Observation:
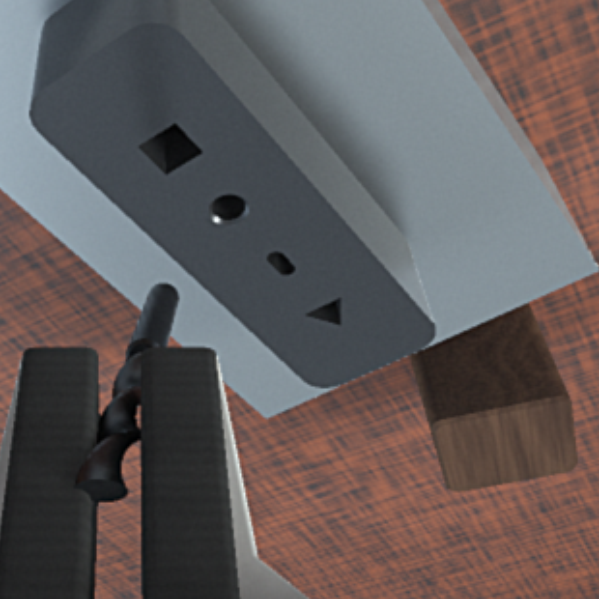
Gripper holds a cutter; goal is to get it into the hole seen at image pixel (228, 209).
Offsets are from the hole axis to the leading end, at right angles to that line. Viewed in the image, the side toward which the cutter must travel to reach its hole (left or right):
Right
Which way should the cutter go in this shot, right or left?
It should go right.
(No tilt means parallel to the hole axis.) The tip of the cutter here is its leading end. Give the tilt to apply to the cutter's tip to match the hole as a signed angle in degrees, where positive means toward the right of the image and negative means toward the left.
-4°
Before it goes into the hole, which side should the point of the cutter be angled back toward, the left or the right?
It should be angled back toward the left.
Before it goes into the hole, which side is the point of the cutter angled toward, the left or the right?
It's angled toward the right.
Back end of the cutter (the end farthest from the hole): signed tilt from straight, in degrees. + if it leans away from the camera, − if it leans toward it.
-32°
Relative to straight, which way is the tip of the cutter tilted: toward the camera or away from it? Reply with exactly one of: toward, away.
away
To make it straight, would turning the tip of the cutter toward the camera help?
Yes
